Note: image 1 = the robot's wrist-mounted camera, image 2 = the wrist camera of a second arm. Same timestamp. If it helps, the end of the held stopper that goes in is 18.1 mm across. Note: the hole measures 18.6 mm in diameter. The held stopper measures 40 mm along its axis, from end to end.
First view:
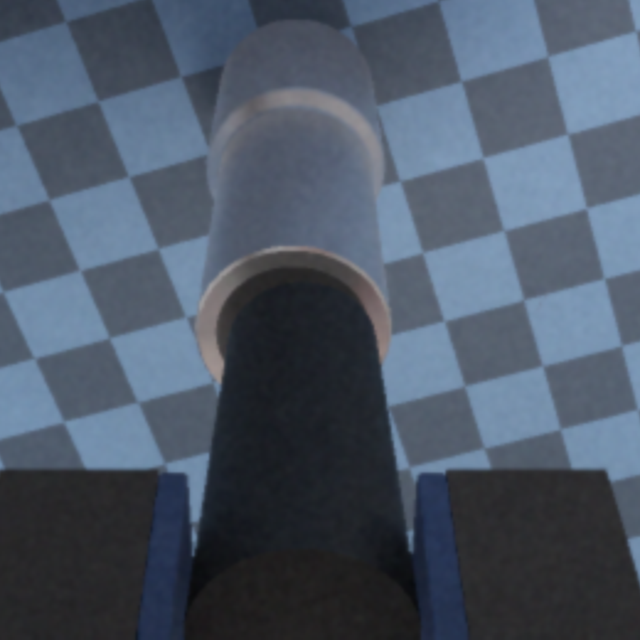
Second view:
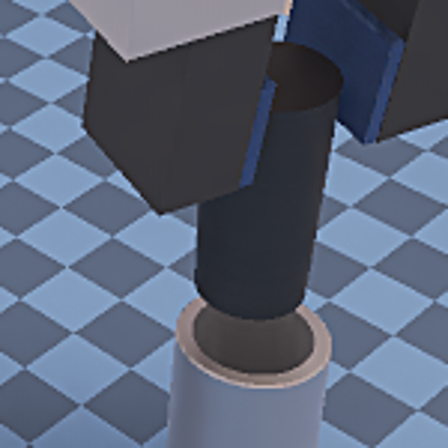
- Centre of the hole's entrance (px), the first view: [293, 334]
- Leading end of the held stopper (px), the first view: [302, 346]
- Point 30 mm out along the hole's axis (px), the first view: [290, 518]
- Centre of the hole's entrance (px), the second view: [252, 334]
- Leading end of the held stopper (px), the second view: [249, 284]
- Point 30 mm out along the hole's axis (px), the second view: [270, 183]
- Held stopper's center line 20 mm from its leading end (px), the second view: [260, 183]
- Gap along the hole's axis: 0.7 cm
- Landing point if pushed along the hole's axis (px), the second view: [245, 319]
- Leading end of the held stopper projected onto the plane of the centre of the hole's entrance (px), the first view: [302, 310]
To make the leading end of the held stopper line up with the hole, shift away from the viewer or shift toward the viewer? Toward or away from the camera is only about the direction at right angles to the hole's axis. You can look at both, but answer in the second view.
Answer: Toward
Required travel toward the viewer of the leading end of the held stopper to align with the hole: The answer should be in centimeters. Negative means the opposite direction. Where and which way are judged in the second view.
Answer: 0.3
